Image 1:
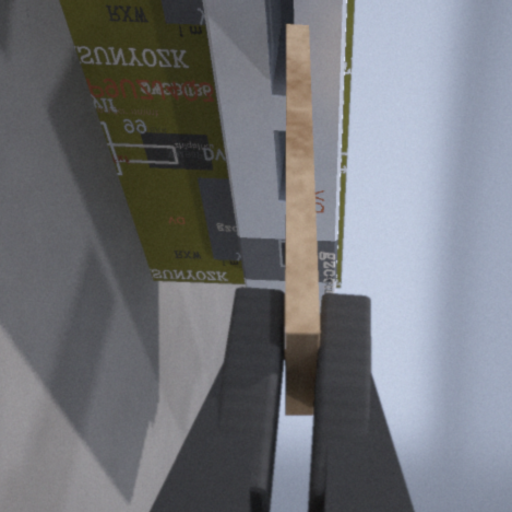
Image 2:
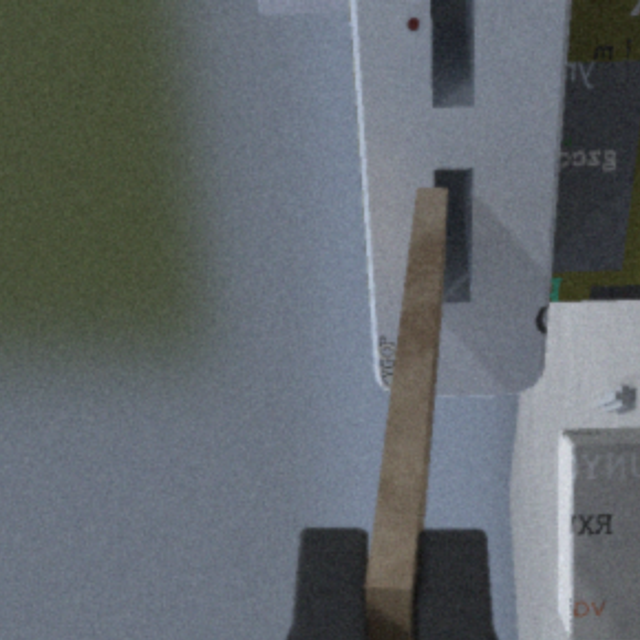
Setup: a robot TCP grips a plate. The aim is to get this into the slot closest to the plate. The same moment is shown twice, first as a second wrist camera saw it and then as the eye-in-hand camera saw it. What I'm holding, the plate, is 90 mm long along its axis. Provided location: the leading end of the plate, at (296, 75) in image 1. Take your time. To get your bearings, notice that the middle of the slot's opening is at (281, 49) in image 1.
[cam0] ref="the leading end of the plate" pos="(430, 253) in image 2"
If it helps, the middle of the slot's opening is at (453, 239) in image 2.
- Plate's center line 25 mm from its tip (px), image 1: (297, 137)
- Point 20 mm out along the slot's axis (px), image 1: (274, 95)
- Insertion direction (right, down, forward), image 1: [0.03, -0.82, 0.57]
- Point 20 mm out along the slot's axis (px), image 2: (457, 299)
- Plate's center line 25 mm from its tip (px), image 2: (421, 337)
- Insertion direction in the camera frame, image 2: [0.00, -0.71, 0.70]
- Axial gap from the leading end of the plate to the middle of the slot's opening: 8 mm
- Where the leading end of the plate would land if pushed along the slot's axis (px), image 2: (429, 230)
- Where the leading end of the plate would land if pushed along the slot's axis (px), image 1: (298, 57)

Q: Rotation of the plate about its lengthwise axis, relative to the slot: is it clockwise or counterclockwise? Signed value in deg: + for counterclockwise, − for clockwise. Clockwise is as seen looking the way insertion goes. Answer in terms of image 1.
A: -2.6

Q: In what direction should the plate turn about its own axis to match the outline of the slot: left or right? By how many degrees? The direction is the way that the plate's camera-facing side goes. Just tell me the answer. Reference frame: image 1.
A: 2.6° left

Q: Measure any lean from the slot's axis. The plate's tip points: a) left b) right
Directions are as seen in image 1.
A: a

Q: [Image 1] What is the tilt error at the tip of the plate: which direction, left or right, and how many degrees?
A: Left, 4.1°

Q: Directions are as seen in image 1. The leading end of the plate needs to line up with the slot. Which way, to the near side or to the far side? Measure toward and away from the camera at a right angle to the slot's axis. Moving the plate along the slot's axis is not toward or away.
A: Near side

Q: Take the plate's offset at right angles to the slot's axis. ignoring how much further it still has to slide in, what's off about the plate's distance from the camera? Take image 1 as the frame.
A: it's too far

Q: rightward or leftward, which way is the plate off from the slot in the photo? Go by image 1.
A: rightward

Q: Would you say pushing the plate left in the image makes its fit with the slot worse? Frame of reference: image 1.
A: No

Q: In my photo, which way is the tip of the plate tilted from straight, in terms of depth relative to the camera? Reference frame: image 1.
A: Away from the camera

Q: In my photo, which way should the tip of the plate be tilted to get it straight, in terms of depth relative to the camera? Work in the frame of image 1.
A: Toward the camera
